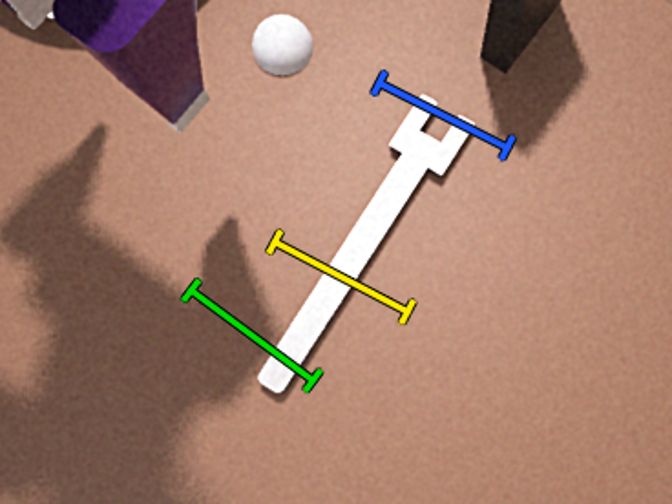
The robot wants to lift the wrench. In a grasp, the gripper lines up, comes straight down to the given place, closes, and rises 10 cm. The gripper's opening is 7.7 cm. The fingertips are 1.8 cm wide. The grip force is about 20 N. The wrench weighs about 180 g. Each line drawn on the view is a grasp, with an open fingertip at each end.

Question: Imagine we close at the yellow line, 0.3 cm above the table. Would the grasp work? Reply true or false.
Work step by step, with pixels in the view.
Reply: Open fingertips: (274, 242) and (407, 311)
Way in: clear.
The fingers overlap it by 0.5 cm from their tips.
Width at the pads: 1.4 cm
Once gripped, the pads press on it head-on.
Weight: about 180 g
Center of mass: (370, 232), 2.7 cm horizontally from the middle of where it's gripped
The pads can hold that.
Answer: true
